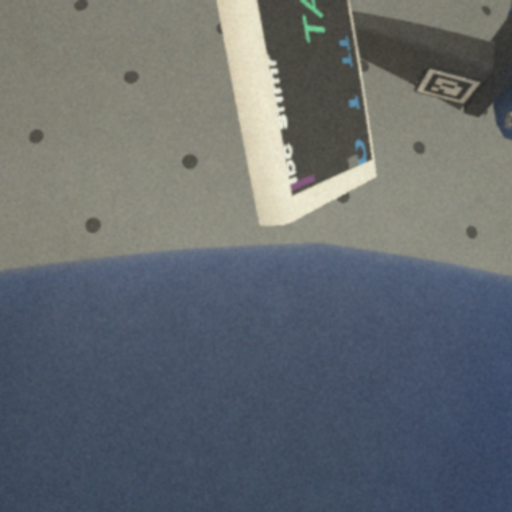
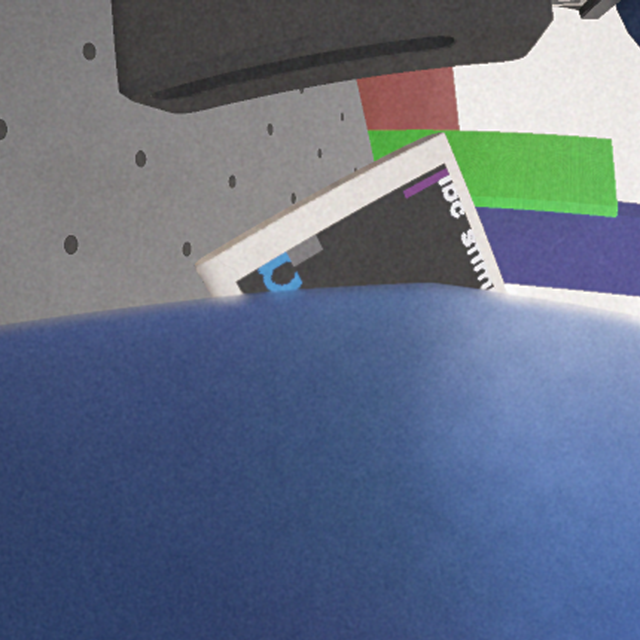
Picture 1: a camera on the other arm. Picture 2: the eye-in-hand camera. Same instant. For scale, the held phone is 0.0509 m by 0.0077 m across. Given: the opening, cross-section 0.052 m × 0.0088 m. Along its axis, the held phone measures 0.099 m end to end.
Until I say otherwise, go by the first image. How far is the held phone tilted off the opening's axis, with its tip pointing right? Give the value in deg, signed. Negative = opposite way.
11
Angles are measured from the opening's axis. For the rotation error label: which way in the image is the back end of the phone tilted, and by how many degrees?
Left, 11°
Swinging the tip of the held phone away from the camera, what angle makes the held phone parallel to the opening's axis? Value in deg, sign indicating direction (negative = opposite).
-17
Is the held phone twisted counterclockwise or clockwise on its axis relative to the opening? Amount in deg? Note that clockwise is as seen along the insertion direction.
Clockwise, 31°
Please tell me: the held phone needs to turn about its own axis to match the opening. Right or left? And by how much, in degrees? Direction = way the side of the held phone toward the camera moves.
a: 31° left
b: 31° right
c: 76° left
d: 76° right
b
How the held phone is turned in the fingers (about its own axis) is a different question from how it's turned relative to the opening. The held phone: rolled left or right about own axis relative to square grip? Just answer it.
Left
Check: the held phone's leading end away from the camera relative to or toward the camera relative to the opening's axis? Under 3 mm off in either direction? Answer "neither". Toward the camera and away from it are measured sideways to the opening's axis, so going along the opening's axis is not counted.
neither
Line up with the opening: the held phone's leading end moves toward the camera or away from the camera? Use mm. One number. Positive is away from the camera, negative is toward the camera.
1.6
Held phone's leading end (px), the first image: [326, 196]
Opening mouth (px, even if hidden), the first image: [335, 288]
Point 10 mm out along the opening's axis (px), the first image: [337, 246]
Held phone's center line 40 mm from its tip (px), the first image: [298, 29]
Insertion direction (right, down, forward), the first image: [-0.05, 0.98, 0.18]
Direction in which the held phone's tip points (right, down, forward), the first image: [0.17, 0.89, 0.43]
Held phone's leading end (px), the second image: [325, 190]
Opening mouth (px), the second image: [296, 65]
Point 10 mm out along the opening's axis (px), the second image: [304, 121]
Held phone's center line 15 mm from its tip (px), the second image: [362, 265]
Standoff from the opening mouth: 21.8 mm
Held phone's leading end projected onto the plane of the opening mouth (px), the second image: [308, 67]
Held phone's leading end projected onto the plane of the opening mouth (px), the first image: [321, 287]
